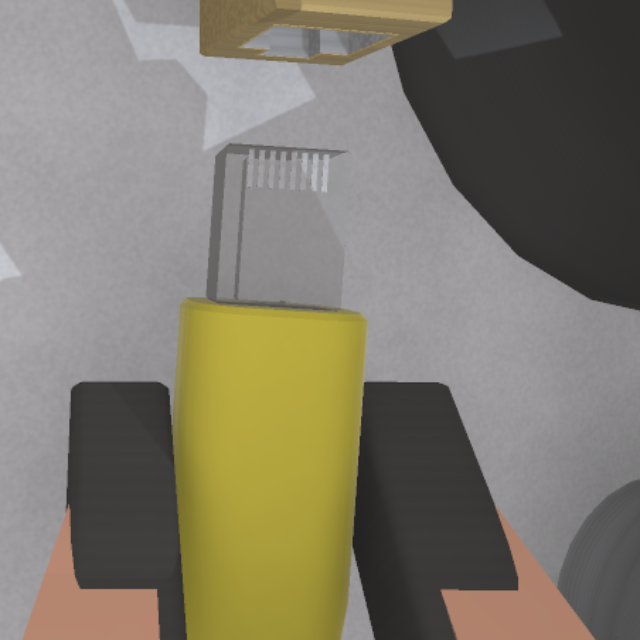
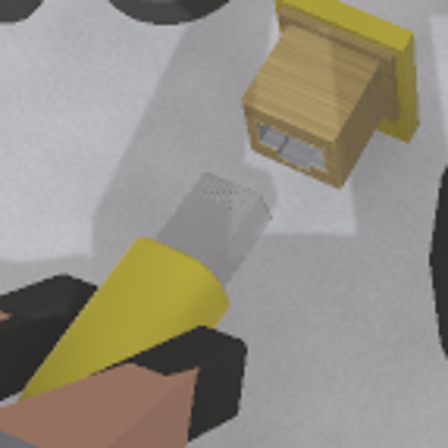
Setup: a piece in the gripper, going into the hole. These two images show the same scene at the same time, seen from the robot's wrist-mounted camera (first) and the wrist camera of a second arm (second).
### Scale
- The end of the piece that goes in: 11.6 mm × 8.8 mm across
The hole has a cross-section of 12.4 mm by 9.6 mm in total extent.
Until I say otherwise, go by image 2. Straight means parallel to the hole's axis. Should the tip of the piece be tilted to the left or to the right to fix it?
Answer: The tip should be tilted to the left.
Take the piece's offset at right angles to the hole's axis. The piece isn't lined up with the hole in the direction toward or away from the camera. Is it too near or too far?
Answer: Too far
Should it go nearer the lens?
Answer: Yes
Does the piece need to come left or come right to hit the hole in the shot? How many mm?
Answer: Right, 3.1 mm
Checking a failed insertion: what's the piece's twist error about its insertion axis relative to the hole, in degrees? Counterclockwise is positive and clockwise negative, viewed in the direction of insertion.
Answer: 14°
